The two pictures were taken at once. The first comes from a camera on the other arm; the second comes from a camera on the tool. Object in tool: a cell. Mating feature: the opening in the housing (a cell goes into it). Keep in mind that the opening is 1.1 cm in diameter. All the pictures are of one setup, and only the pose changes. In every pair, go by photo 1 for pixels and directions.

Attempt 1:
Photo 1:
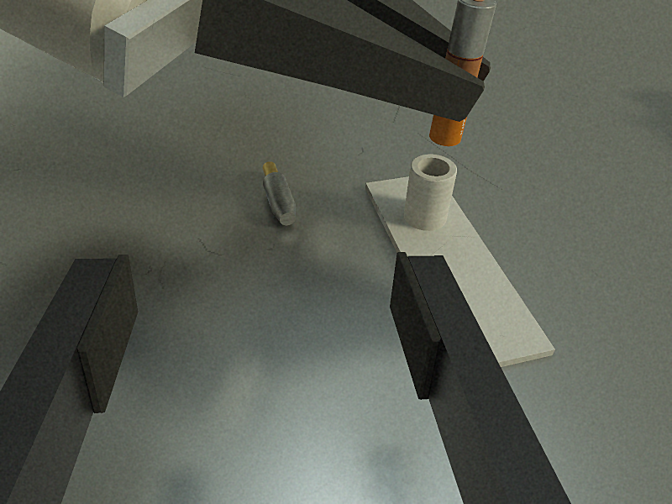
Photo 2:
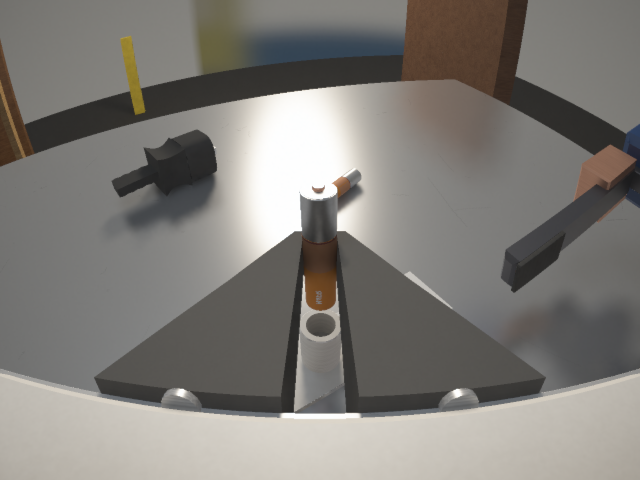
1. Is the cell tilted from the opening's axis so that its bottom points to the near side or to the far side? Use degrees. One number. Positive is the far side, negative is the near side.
-1
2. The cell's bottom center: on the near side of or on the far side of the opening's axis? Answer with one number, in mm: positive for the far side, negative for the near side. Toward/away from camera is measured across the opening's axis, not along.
0
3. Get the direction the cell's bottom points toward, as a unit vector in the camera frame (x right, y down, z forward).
[-0.06, 0.72, 0.70]
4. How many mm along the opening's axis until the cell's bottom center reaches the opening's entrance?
12 mm

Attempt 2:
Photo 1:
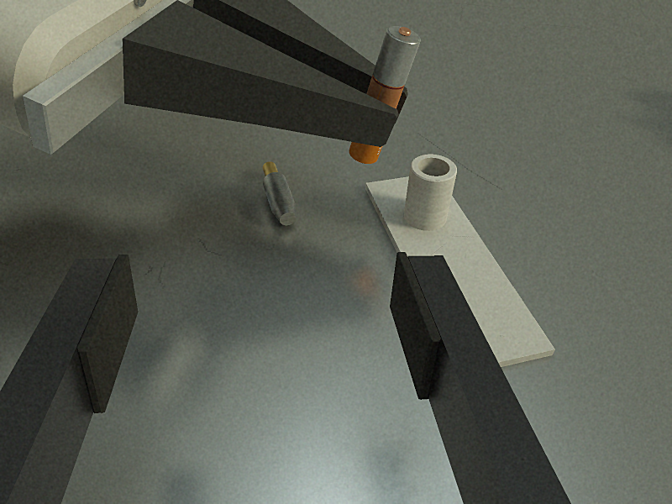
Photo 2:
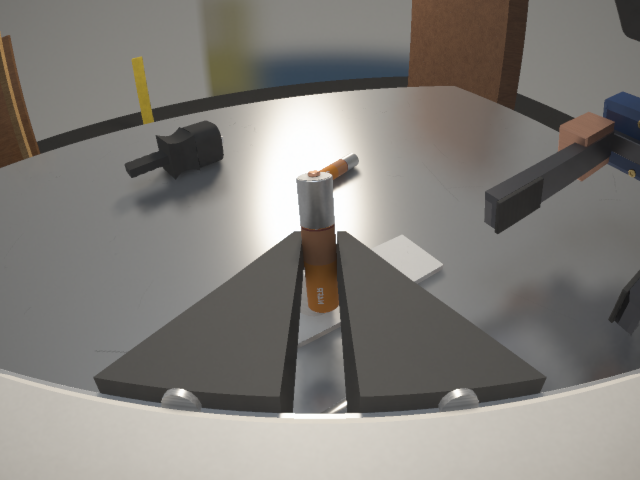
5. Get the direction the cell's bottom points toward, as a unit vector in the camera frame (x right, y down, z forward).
[-0.24, 0.68, 0.69]
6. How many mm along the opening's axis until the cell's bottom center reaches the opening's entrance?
2 mm

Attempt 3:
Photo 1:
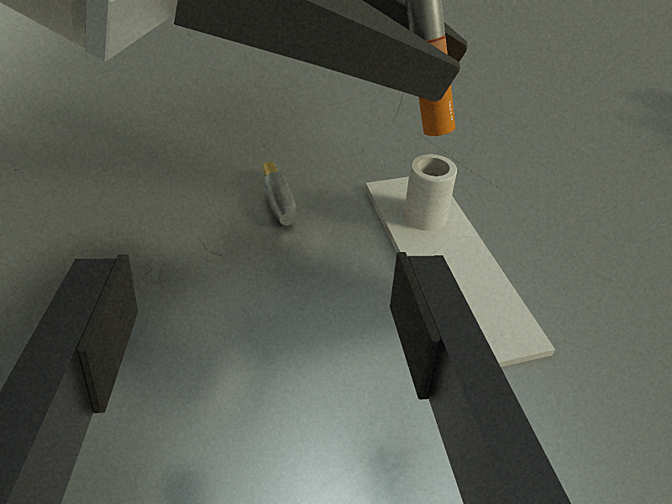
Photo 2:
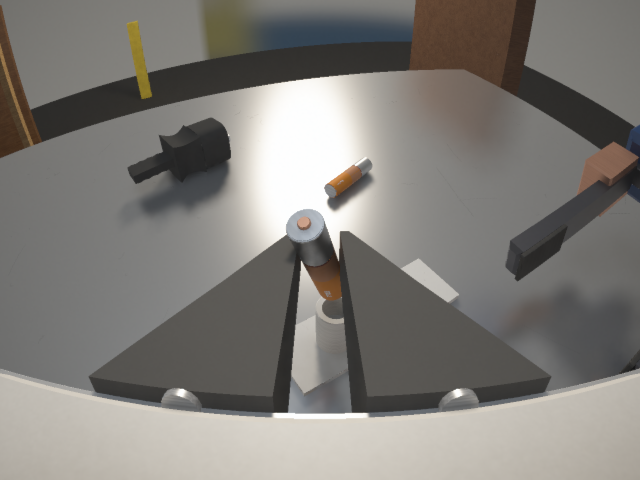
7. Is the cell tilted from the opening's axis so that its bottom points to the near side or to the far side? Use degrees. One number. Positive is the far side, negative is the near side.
-13
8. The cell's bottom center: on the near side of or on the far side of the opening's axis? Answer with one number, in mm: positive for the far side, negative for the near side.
2
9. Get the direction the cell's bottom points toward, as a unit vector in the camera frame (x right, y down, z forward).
[0.21, 0.86, 0.46]
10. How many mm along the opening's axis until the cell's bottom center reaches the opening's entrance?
13 mm
